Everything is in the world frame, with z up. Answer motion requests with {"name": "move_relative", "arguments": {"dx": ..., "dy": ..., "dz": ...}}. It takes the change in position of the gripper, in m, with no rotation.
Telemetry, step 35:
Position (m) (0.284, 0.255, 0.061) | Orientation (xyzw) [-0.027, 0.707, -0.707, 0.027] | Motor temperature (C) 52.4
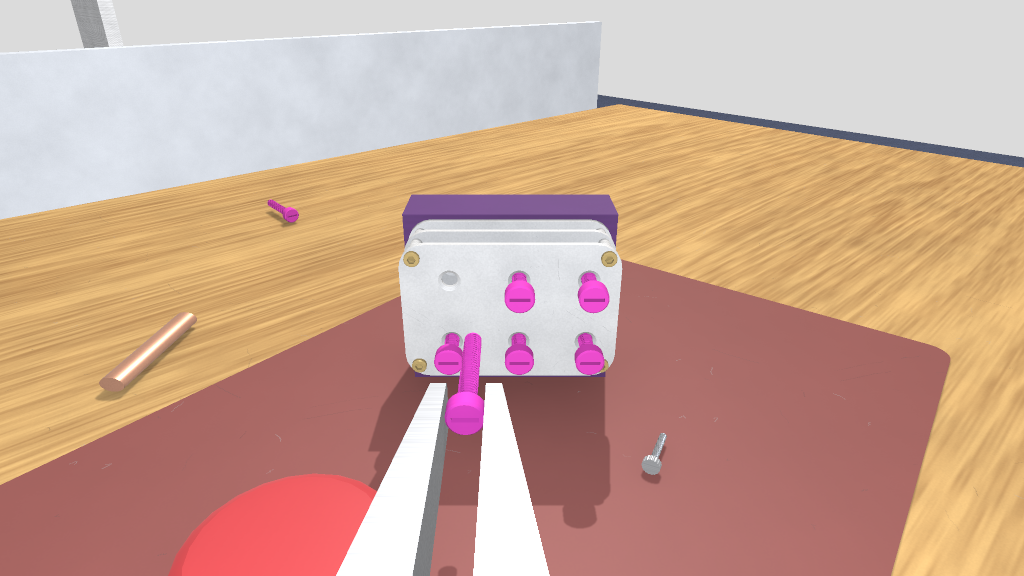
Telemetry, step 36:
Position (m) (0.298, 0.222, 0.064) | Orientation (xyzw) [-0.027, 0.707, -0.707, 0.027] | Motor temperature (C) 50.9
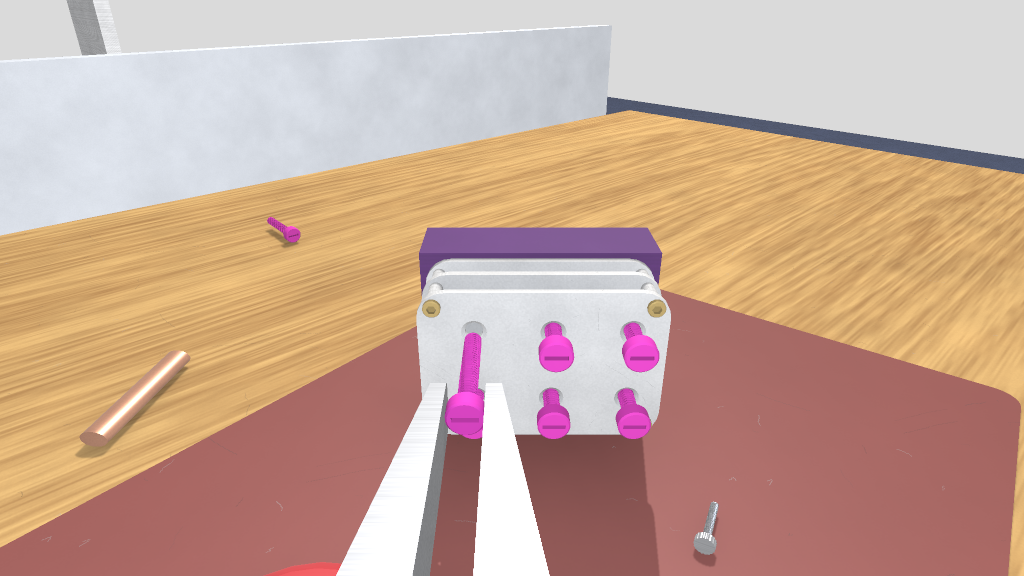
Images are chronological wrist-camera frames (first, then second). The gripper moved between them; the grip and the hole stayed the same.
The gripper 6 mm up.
{"name": "move_relative", "arguments": {"dx": 0.000, "dy": 0.000, "dz": 0.006}}

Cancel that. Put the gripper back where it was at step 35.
{"name": "move_relative", "arguments": {"dx": -0.014, "dy": 0.033, "dz": -0.003}}
